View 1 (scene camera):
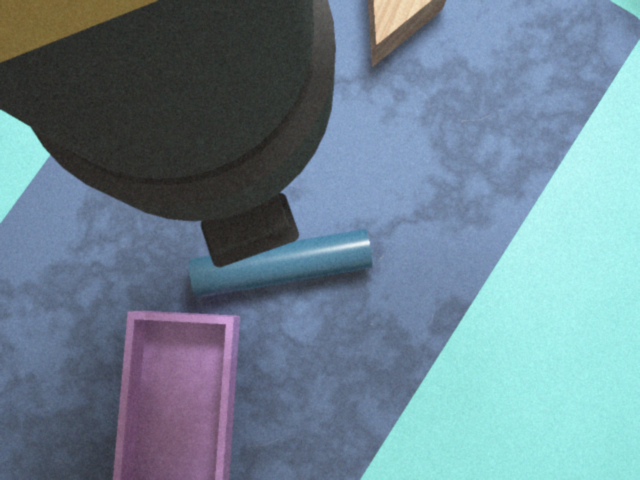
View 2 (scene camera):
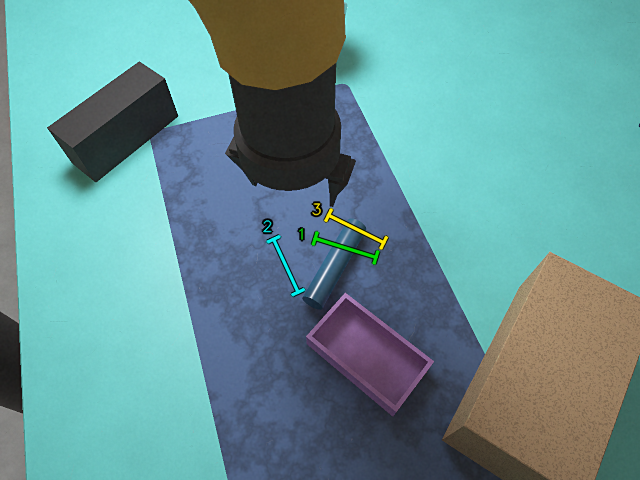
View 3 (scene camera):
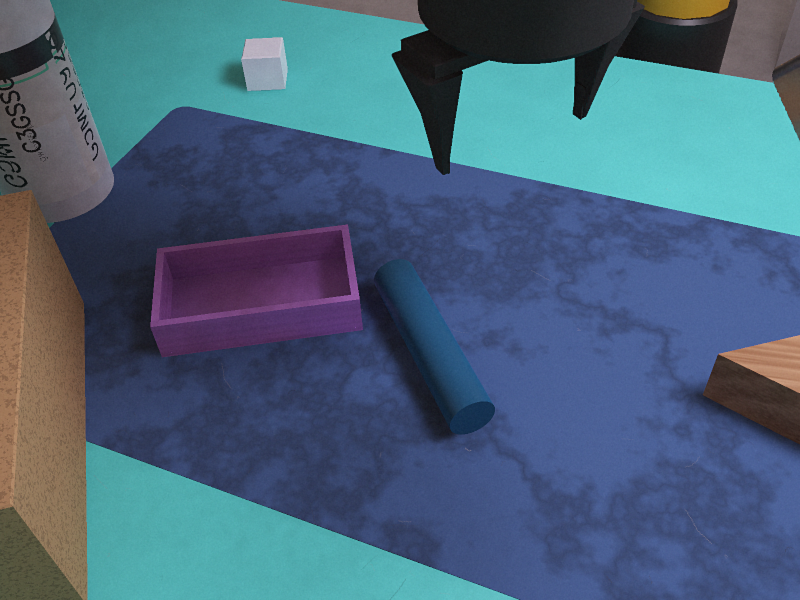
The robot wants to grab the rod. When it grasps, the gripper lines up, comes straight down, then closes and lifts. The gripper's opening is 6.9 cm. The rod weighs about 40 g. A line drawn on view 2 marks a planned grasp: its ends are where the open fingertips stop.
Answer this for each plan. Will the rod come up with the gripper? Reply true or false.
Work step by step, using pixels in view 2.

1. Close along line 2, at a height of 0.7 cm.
Open fingertips: [273, 239] and [298, 292]
Way in: clear.
Between the pads: nothing. They close 1.0 cm to the side of it.
Answer: false
